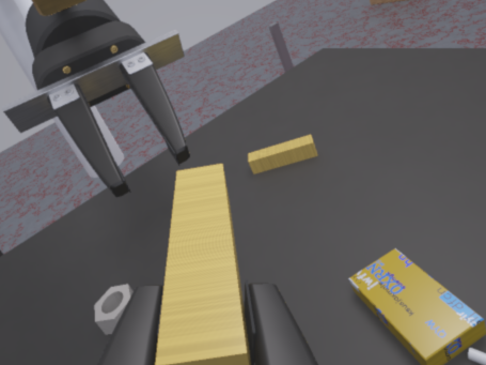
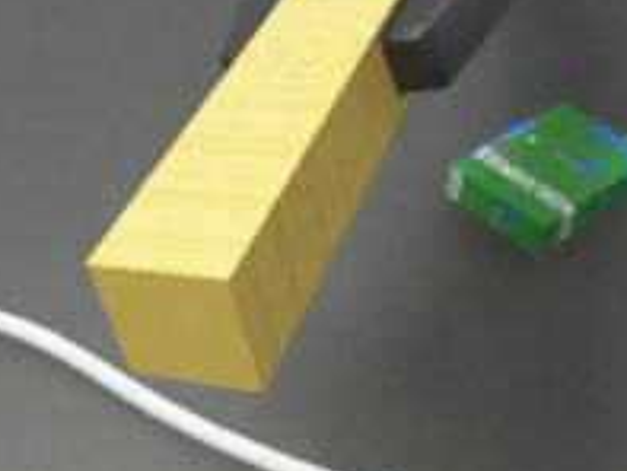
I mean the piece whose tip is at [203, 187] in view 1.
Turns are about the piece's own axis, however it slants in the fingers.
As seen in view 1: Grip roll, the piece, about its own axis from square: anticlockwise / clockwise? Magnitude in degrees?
9° anticlockwise
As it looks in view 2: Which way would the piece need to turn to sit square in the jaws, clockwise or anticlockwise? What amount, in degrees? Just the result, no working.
9° anticlockwise
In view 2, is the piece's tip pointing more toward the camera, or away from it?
Toward
